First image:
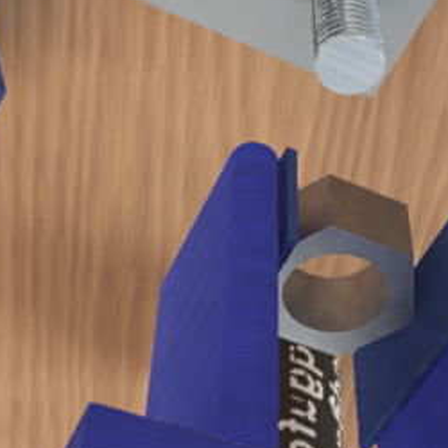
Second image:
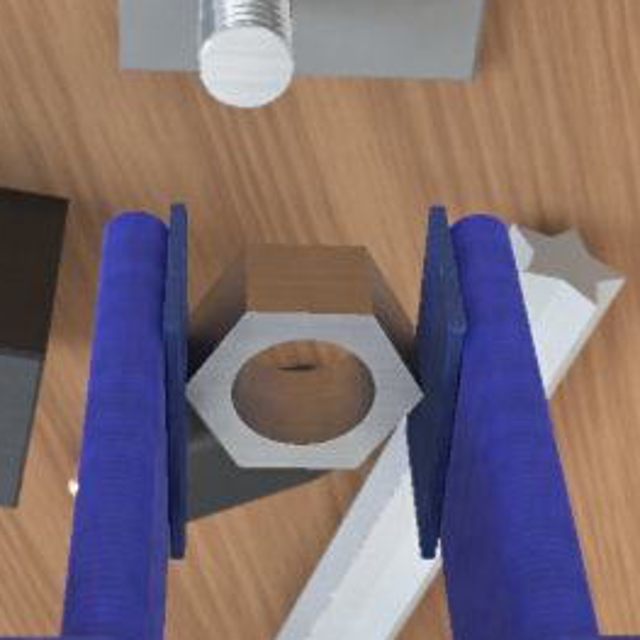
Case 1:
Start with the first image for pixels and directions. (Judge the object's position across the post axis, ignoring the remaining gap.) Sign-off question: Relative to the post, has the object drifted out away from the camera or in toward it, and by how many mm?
In toward the camera, 2.3 mm

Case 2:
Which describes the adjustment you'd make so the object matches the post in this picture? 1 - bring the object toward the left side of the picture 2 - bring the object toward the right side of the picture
2

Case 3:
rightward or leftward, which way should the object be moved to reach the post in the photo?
rightward

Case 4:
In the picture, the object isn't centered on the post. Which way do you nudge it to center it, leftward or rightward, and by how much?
Rightward, 3.4 mm
